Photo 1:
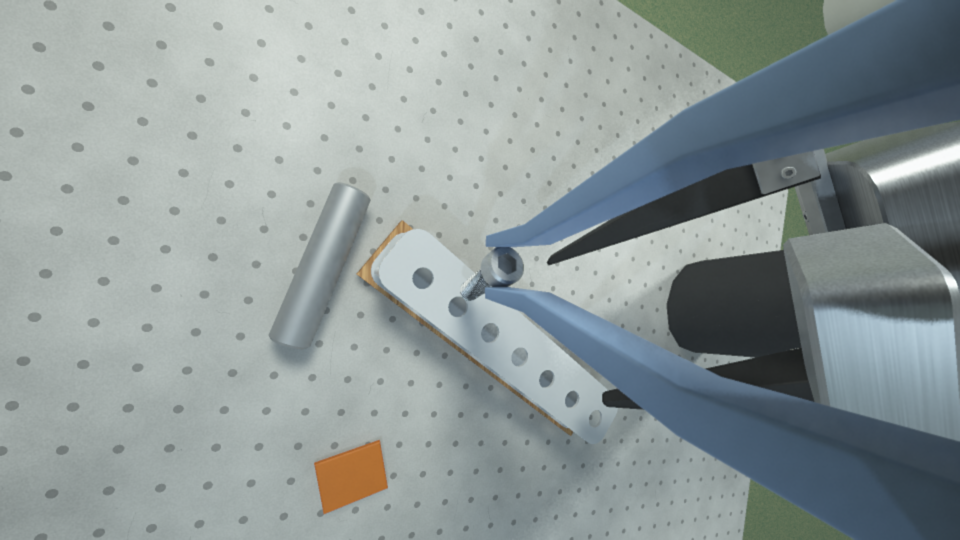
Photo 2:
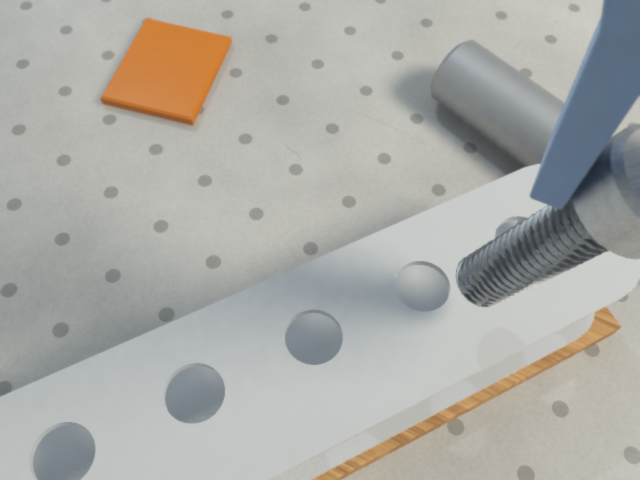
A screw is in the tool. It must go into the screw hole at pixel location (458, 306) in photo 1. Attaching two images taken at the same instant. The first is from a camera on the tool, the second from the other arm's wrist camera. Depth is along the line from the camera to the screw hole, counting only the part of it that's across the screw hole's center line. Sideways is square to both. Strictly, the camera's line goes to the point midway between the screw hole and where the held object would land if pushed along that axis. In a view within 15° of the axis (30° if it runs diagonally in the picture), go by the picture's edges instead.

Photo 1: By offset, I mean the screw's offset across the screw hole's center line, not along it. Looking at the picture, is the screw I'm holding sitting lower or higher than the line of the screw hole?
higher
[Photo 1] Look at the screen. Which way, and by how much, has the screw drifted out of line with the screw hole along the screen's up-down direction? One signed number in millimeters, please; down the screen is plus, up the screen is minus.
-9 mm
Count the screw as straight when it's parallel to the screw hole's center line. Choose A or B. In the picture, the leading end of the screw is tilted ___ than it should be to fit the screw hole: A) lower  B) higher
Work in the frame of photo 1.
A
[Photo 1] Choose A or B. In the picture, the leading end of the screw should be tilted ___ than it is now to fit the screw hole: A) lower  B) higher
B
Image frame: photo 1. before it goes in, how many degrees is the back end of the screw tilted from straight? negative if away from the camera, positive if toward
+7°
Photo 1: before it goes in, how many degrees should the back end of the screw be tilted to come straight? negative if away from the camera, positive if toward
-7°
